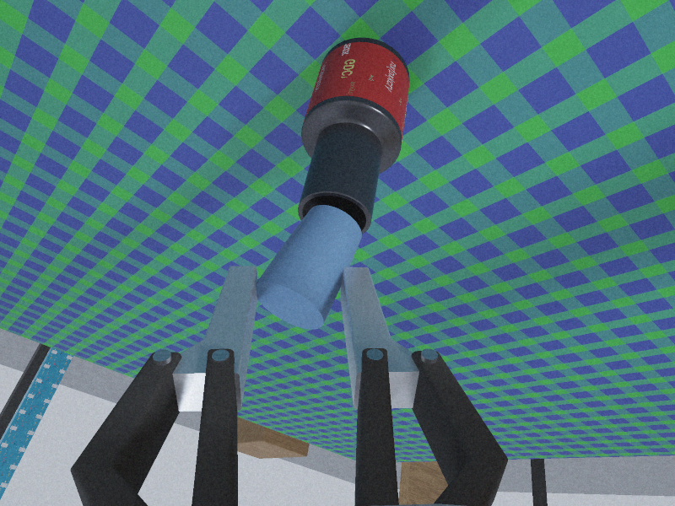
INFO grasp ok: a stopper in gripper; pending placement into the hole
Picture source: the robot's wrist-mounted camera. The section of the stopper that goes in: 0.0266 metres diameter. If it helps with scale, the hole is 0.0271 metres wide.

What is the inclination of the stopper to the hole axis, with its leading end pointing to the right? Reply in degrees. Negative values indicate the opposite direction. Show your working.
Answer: Leading end at (334, 226)
30 mm back along its center line: (300, 284)
If it were straight, that would be at (320, 290)
The difference has a component of 20.8 px to the left
At about 2.73 px/mm, that's 20.8 / 2.73 = 7.6 mm
Its tail end leans asin(7.6 / 30) = 15° that way, so its leading end points to the right
Answer: 15
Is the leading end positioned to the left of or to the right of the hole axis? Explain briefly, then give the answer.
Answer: Leading end at (334, 226), hole at (334, 217)
Gap along the axis ≈ 7.3 mm
Pushed straight in, it lands at (337, 212)
Its miss has a component of 2.3 px to the right
Scale that way ≈ 2.42 px/mm
Offset = 2.3 / 2.42 = 1.0 mm
Answer: right
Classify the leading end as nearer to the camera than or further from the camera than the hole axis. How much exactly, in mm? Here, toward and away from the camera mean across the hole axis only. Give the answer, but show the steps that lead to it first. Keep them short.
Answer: Leading end at (334, 226), hole at (334, 217)
Gap along the axis ≈ 7.3 mm
Pushed straight in, it lands at (337, 212)
Its miss has a component of 5.8 px nearer to the camera
Scale that way ≈ 1.5 px/mm
Offset = 5.8 / 1.5 = 3.9 mm
Answer: 3.9 mm nearer
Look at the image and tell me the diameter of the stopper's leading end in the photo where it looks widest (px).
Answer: 59
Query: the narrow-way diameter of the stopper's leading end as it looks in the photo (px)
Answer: 33
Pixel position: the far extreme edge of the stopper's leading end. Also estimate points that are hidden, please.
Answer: (331, 242)
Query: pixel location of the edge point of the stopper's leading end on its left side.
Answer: (308, 214)
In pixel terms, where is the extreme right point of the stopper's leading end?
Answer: (361, 238)
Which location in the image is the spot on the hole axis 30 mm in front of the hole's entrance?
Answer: (320, 278)
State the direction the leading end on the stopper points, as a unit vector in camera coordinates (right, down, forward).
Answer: [0.41, -0.75, 0.52]
